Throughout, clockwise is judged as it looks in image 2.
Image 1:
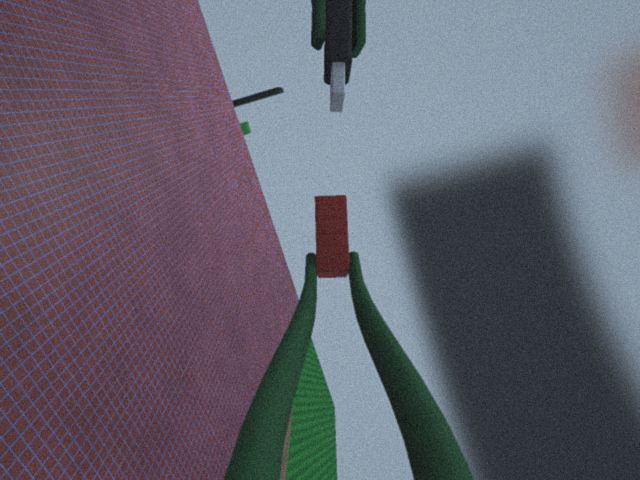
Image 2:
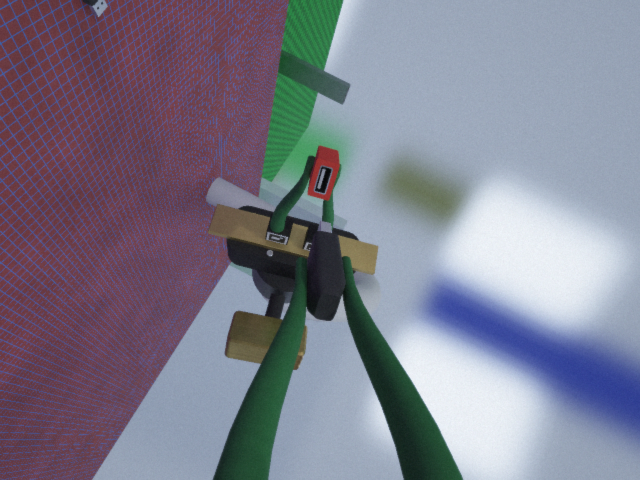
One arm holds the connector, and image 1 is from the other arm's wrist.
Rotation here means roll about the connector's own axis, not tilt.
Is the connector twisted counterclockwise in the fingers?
no
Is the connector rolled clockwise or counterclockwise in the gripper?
clockwise
